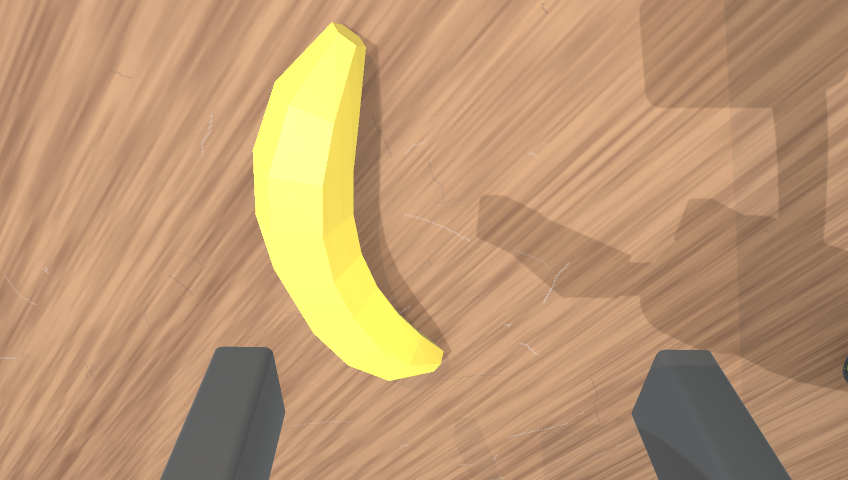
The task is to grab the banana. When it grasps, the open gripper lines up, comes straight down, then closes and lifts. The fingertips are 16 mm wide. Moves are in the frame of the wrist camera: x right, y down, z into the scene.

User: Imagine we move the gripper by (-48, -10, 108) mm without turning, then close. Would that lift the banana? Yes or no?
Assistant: Yes

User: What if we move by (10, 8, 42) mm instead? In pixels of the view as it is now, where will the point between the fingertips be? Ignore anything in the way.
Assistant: (488, 369)

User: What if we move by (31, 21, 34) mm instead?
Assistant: (577, 428)
